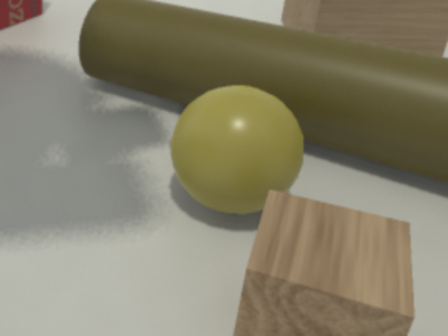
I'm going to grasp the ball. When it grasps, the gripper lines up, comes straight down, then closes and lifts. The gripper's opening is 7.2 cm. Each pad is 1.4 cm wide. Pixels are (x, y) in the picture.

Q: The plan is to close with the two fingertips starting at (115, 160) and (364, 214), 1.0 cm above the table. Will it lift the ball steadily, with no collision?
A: Yes.
